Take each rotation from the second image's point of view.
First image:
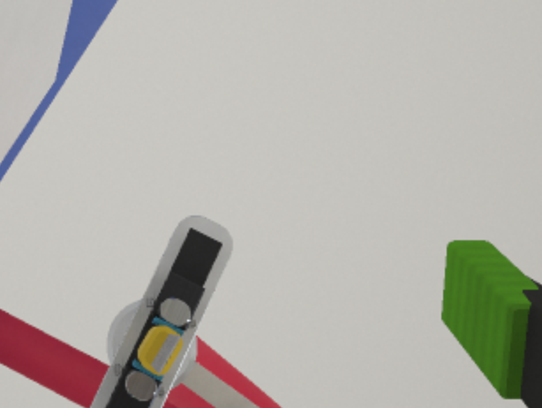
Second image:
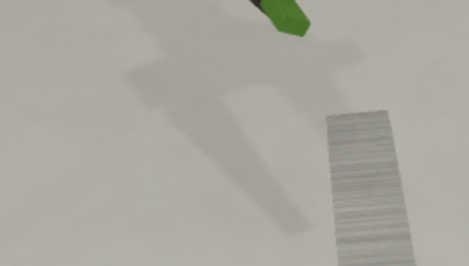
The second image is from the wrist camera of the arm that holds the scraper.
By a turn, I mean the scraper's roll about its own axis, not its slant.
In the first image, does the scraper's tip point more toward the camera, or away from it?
Toward
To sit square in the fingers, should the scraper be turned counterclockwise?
No
